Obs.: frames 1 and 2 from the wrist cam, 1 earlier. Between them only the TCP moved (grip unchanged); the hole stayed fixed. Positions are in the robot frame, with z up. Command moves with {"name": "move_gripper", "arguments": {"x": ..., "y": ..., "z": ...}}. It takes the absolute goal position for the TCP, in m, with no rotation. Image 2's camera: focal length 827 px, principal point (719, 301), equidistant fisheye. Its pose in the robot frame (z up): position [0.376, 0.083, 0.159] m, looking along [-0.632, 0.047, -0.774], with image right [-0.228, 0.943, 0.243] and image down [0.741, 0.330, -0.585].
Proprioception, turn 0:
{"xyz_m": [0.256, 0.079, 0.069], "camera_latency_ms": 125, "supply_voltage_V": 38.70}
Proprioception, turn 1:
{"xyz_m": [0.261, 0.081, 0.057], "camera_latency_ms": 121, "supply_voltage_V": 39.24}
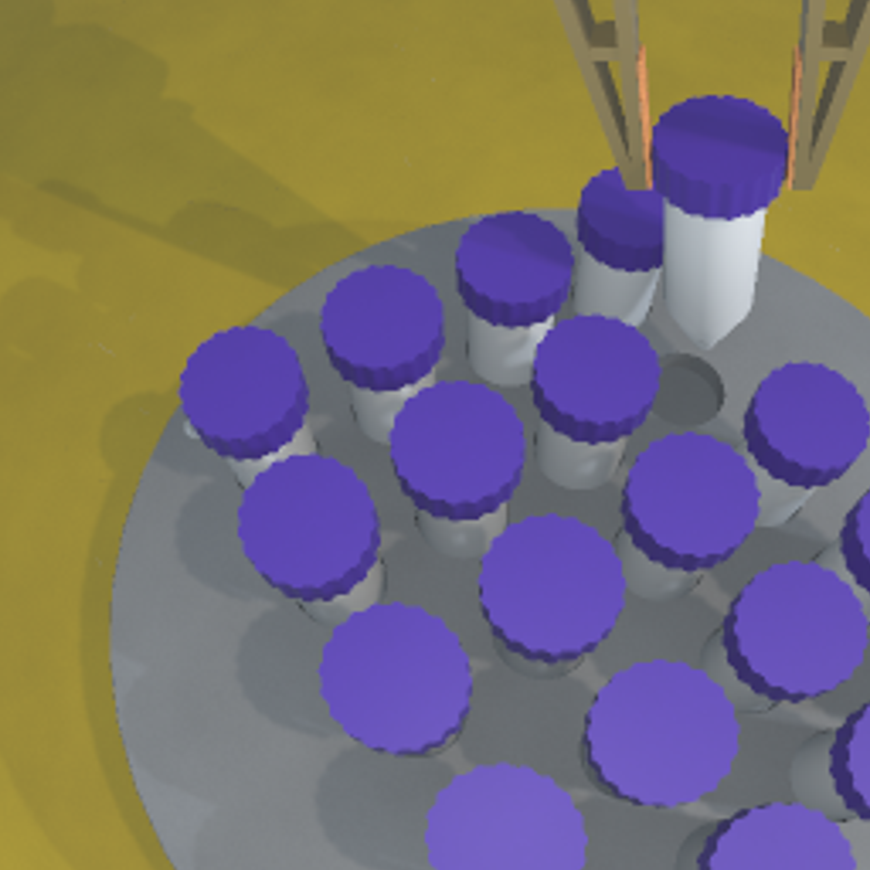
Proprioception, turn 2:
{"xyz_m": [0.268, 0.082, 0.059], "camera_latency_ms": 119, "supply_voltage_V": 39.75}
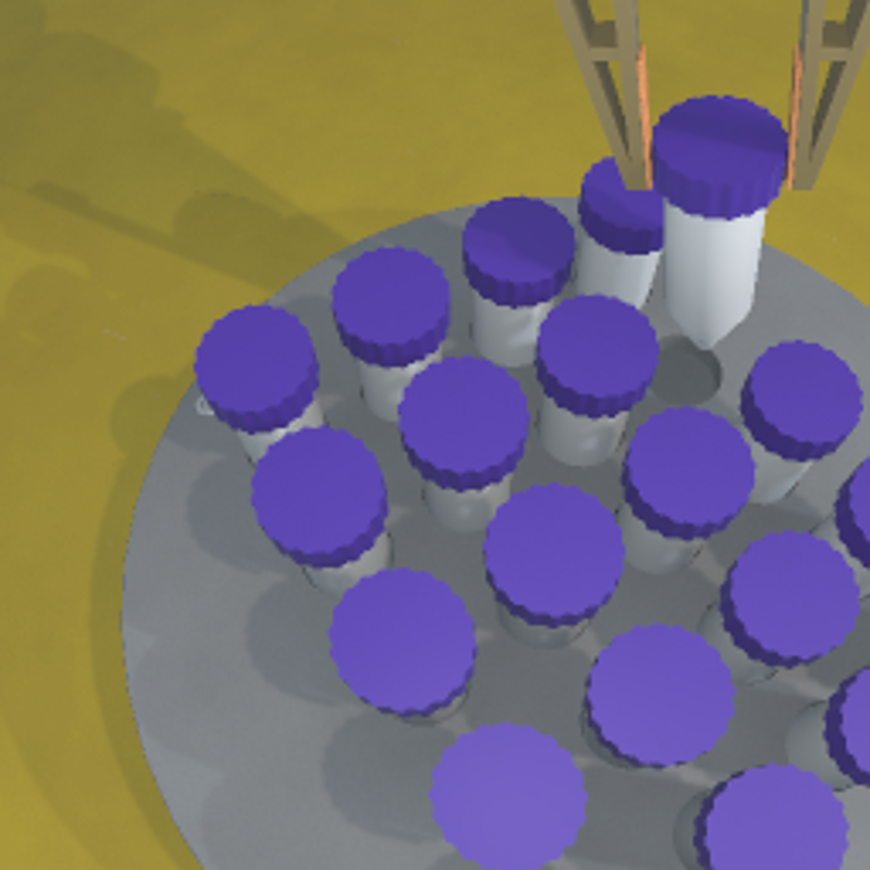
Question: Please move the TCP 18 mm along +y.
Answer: {"name": "move_gripper", "arguments": {"x": 0.268, "y": 0.100, "z": 0.059}}
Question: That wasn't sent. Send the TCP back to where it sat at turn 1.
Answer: {"name": "move_gripper", "arguments": {"x": 0.261, "y": 0.081, "z": 0.057}}
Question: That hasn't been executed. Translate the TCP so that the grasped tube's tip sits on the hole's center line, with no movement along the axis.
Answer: {"name": "move_gripper", "arguments": {"x": 0.268, "y": 0.080, "z": 0.059}}
